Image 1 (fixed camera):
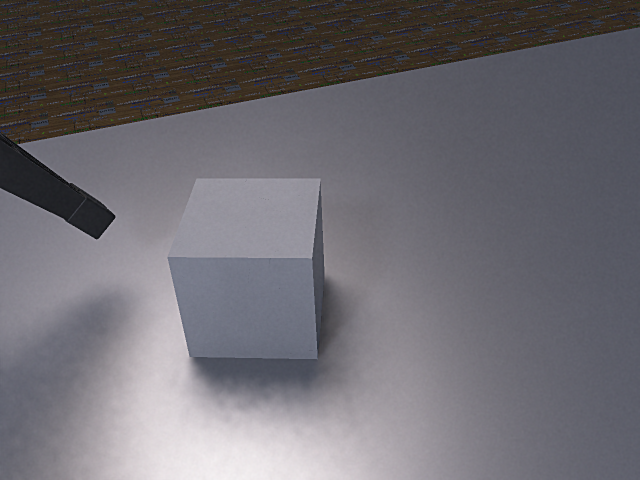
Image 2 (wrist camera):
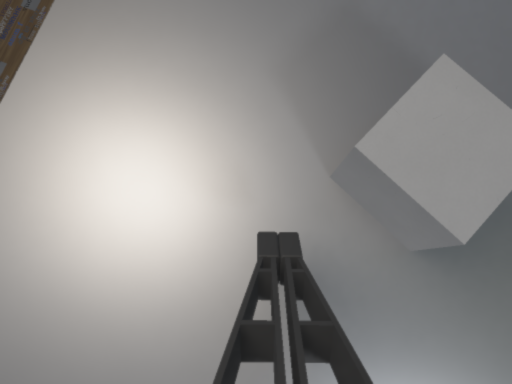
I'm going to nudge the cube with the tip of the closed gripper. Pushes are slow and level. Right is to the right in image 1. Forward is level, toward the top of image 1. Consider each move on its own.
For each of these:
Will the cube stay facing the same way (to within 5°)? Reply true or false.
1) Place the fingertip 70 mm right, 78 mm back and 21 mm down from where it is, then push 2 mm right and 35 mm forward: true
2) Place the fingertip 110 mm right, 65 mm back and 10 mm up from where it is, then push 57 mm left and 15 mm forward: false
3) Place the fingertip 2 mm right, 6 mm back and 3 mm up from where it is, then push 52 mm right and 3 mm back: false
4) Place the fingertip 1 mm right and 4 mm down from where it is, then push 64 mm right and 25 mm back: true
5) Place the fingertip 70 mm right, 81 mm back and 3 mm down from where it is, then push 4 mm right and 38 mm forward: true
